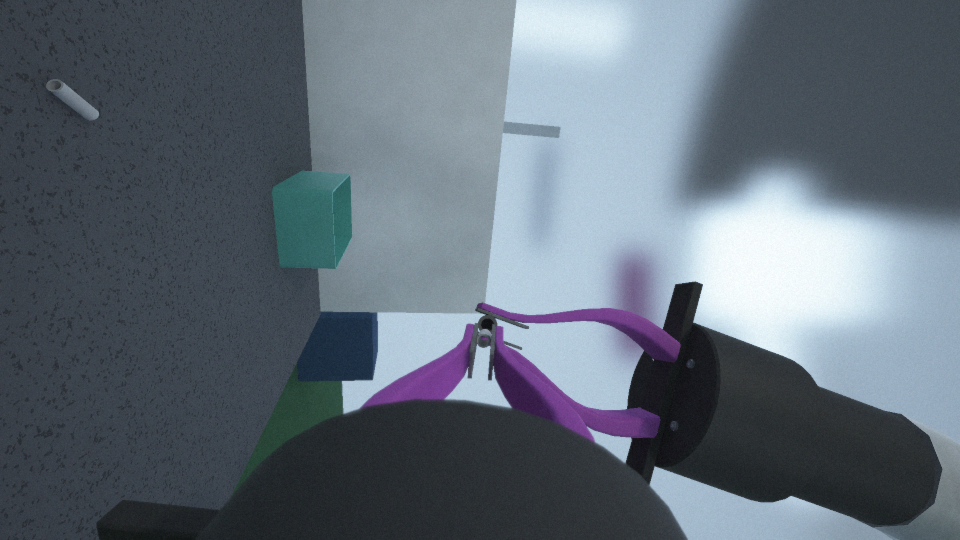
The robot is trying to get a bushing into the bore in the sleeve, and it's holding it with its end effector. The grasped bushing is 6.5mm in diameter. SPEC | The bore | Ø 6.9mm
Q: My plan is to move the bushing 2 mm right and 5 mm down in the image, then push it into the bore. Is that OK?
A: No. That move goes the wrong way. Swing the bushing's rear end 2.3° right and 4.4° up in the image, pivoting on its tip. Shift the bushing 2 mm right and 5 mm up in the image. Then guide it straight in.

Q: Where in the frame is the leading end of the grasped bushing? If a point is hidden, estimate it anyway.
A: (484, 335)

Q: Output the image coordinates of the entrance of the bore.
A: (487, 324)

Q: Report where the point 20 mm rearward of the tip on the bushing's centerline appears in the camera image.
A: (483, 340)

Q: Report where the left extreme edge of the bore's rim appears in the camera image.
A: (481, 324)

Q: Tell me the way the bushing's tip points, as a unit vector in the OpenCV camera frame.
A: [0.04, 0.06, 1.00]

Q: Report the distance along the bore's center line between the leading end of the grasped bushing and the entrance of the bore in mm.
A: Unclear when looking along the axis: roughly 0 to 23 mm. A look from the side would settle it.

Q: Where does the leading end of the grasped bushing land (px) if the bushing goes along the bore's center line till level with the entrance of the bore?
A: (484, 334)
